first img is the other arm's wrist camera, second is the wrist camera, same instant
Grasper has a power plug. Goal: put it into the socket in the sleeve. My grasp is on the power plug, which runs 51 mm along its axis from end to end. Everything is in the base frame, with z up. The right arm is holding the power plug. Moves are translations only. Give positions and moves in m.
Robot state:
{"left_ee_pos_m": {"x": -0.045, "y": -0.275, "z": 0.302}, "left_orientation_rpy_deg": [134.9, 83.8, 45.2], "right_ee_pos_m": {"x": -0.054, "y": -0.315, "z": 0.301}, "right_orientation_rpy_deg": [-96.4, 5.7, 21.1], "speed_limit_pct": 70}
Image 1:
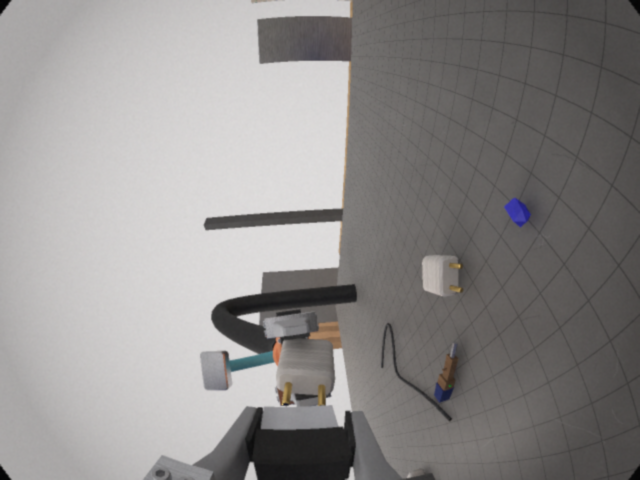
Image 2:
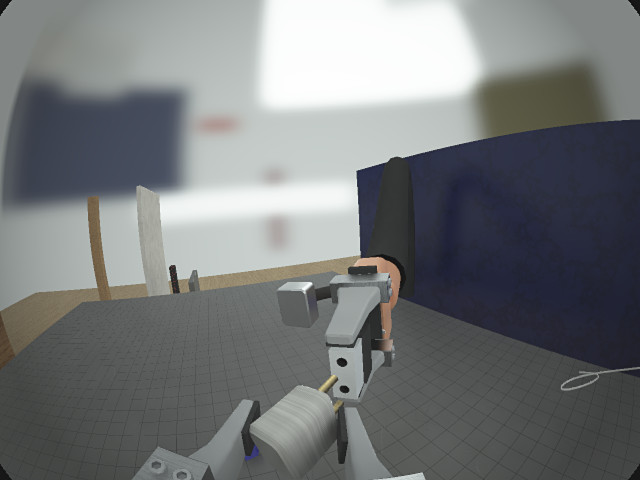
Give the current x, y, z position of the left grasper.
{"x": -0.045, "y": -0.275, "z": 0.302}
